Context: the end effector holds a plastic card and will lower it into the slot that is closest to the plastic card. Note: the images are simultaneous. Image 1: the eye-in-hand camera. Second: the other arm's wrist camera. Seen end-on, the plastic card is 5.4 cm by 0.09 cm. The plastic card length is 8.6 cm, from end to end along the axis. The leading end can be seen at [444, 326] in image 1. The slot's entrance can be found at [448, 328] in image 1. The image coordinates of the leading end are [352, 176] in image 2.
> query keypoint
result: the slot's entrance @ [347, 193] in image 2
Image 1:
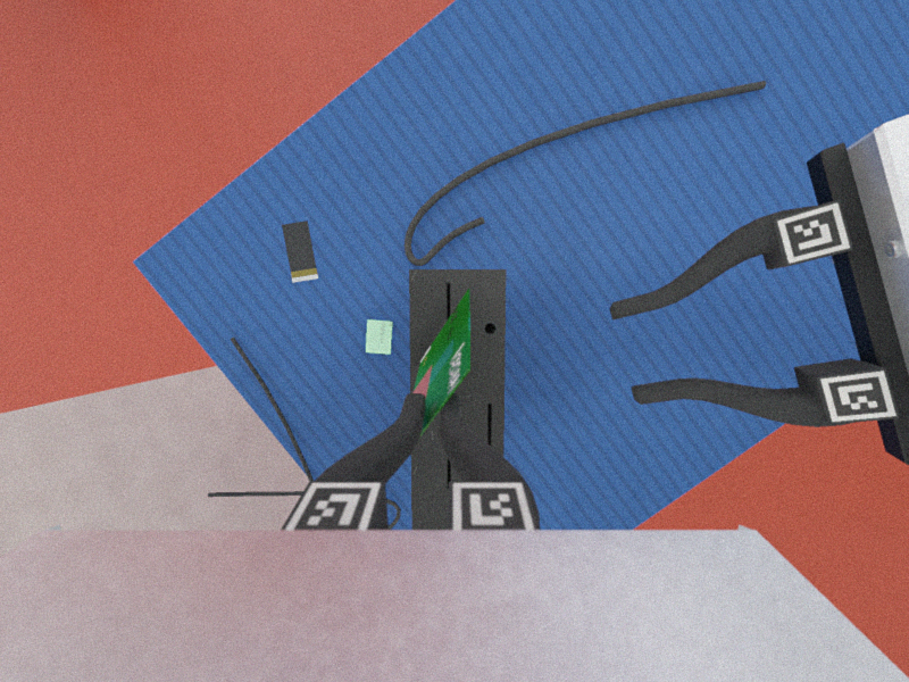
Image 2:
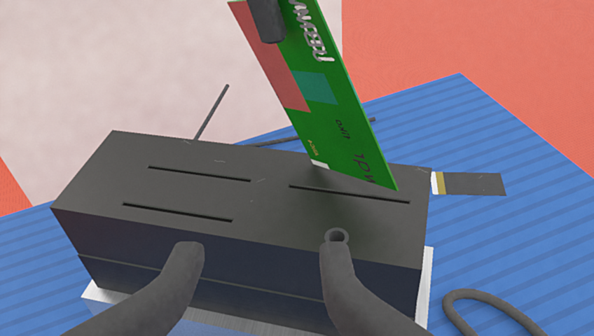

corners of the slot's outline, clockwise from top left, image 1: [447, 284], [449, 284], [449, 371], [447, 371]
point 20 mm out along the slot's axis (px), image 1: [447, 330]
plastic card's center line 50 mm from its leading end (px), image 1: [437, 371]
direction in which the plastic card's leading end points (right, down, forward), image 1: [0.04, -0.44, 0.90]
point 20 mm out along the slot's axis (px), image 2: [347, 161]
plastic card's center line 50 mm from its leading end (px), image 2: [306, 82]
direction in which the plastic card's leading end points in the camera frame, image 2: [0.42, 0.74, 0.52]
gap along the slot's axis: 9.1 mm
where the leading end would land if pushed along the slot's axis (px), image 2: [352, 190]
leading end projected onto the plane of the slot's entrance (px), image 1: [444, 326]
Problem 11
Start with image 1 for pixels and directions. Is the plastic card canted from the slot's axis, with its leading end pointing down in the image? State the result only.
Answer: no
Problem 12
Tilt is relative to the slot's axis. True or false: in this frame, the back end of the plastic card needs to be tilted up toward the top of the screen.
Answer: True
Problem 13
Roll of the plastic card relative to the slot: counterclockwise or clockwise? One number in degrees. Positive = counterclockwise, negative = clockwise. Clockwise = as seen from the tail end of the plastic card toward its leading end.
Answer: -32
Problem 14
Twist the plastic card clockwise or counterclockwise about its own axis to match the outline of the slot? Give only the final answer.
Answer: counterclockwise
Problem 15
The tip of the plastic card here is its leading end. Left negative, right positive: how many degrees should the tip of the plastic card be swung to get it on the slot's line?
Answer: -2°
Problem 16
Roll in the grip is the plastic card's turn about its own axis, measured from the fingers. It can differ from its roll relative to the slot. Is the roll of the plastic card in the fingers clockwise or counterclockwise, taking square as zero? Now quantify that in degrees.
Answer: clockwise, 32°
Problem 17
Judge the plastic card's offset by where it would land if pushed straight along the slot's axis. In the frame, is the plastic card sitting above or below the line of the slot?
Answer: Above
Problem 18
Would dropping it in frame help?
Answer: Yes
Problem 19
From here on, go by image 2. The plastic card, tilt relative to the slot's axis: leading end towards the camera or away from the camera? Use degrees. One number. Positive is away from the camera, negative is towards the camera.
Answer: -6
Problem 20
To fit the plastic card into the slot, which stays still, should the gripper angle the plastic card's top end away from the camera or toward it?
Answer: Angle the top end 6 degrees toward the camera.
